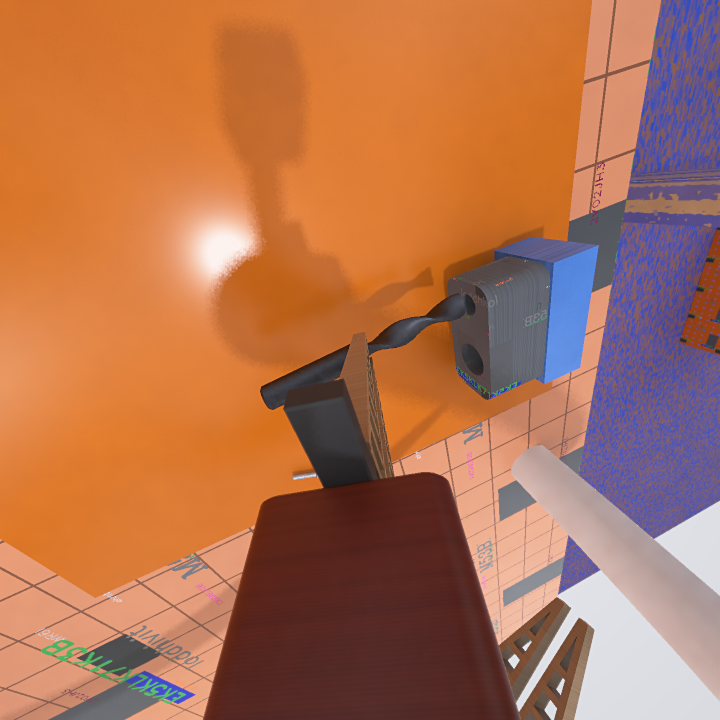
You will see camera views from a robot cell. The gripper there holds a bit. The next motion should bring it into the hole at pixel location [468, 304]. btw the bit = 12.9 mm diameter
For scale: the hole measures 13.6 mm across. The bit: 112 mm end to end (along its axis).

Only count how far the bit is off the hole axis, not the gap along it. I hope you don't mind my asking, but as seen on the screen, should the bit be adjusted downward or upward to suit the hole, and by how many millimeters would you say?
Downward, 1.9 mm
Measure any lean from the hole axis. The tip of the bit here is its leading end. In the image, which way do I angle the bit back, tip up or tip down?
Tip down
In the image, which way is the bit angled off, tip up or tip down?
Tip up
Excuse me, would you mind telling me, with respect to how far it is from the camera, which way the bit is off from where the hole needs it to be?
Too near the camera
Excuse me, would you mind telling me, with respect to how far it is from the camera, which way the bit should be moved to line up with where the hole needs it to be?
Farther from the camera
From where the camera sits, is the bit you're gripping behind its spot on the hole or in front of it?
In front
